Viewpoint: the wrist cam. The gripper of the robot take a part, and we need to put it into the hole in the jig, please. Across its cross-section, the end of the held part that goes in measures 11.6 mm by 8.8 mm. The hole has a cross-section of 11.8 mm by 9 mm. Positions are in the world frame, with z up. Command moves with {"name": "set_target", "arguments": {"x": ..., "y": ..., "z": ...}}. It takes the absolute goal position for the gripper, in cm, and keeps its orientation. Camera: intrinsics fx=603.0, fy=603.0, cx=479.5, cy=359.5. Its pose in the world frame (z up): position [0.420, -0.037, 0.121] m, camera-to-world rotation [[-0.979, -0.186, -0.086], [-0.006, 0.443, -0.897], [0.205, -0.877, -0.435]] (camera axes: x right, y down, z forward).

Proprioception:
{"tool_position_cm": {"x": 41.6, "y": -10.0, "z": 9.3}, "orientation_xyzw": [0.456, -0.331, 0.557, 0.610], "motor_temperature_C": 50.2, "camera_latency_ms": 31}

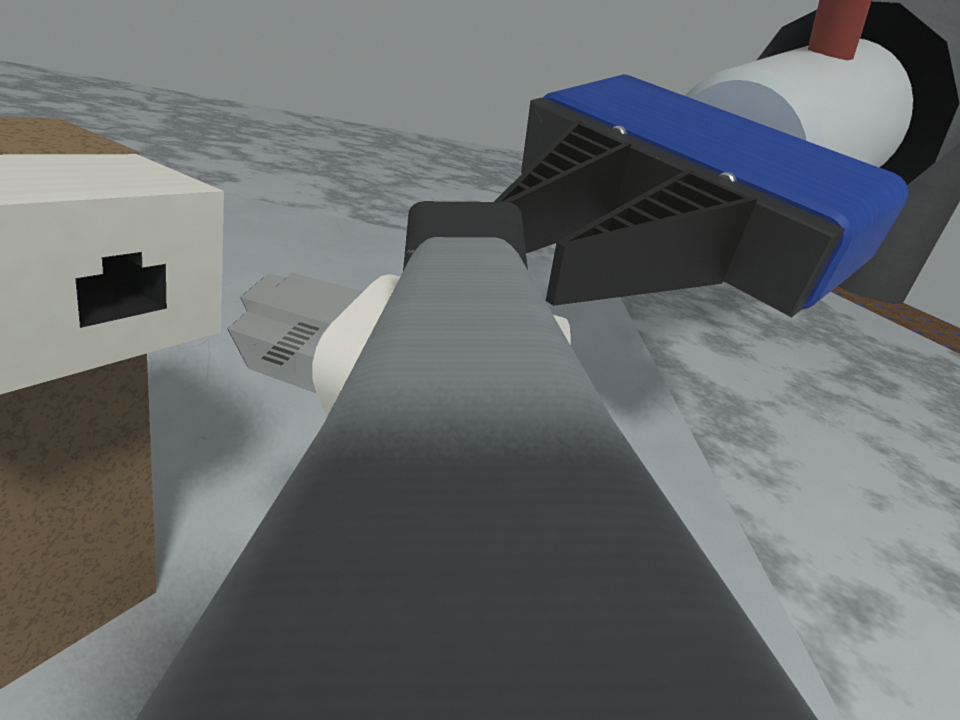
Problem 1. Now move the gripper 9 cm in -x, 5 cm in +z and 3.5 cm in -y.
{"name": "set_target", "arguments": {"x": 32.6, "y": -13.5, "z": 14.3}}
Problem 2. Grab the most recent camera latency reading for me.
31 ms
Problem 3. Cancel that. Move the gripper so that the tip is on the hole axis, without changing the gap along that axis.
{"name": "set_target", "arguments": {"x": 41.9, "y": -9.5, "z": 9.0}}
